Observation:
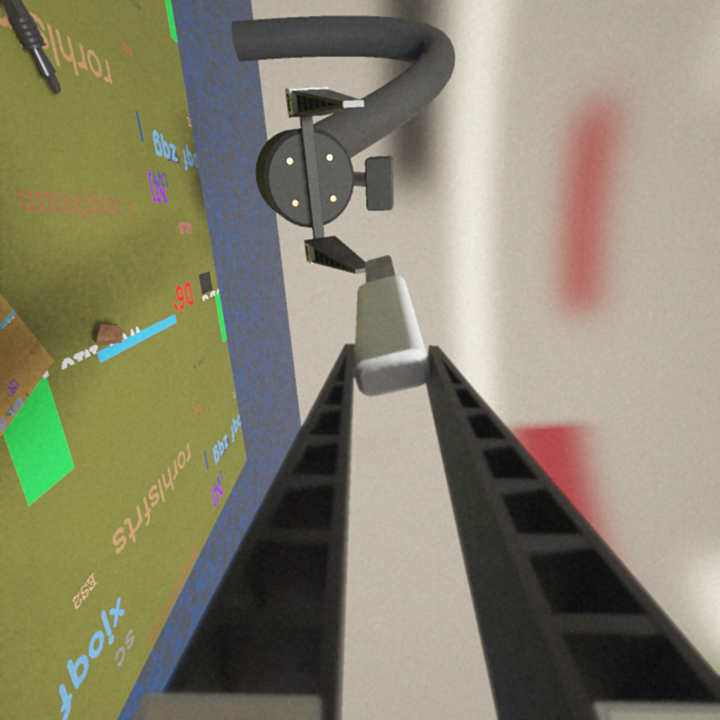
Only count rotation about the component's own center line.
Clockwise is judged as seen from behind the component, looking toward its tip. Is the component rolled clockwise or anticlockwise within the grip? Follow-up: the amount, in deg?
16° anticlockwise
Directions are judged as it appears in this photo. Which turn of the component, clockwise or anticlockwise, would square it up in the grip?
clockwise
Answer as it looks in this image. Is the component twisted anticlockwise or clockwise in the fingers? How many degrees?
16° anticlockwise
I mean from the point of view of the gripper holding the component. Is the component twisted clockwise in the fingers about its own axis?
no
